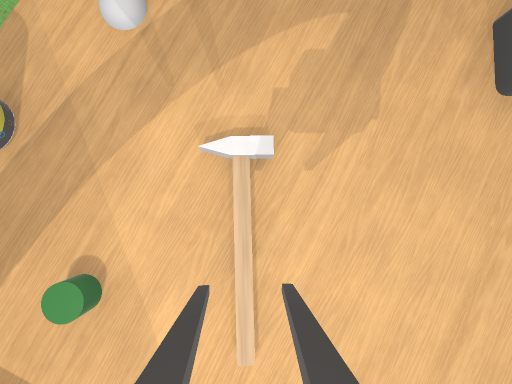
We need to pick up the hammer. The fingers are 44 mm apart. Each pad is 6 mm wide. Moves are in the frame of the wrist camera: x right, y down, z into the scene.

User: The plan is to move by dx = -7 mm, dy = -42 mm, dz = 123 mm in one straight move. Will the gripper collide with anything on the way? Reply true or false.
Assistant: false

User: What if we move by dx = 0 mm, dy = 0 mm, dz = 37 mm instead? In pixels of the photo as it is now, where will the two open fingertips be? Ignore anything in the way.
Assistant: (218, 270) and (276, 269)

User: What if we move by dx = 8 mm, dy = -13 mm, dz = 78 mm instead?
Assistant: (233, 241) and (281, 241)
